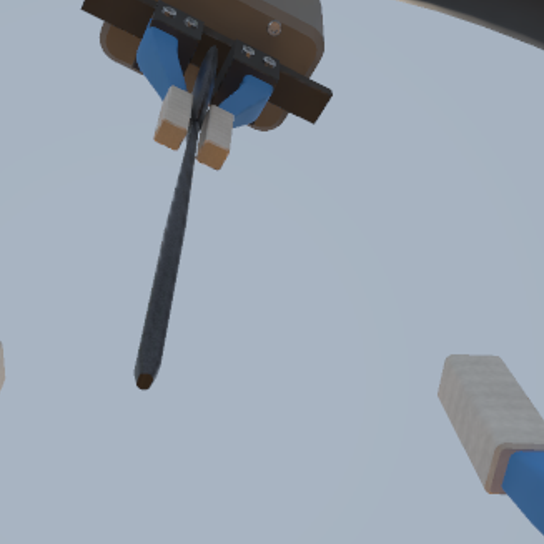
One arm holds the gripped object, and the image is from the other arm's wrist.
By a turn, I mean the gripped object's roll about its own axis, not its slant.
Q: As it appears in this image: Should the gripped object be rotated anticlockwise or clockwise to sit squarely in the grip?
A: clockwise

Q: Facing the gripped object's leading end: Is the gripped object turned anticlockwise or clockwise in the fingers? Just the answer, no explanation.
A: anticlockwise
